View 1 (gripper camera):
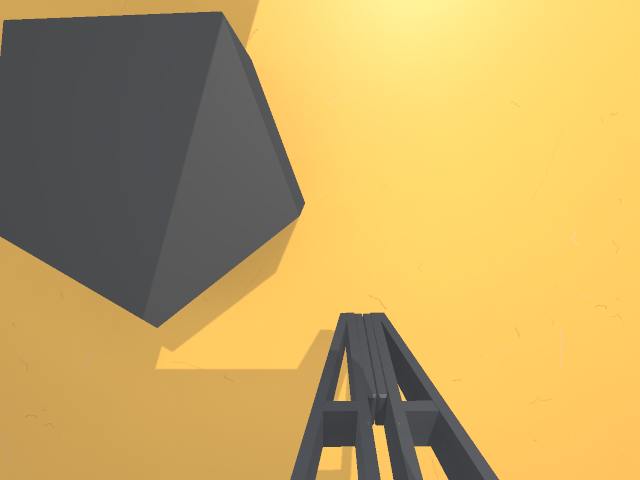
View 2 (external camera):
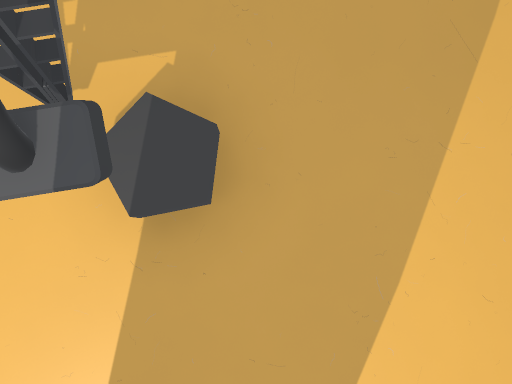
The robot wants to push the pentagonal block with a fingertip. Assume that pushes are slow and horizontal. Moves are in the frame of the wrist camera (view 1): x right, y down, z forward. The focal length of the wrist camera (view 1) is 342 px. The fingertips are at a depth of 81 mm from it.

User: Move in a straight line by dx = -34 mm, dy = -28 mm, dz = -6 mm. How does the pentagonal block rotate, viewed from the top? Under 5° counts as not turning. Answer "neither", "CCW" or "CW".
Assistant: neither

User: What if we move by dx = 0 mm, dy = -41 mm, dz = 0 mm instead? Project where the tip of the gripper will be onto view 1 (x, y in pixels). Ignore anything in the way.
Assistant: (361, 155)

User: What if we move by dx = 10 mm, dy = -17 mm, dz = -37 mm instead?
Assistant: (473, 264)
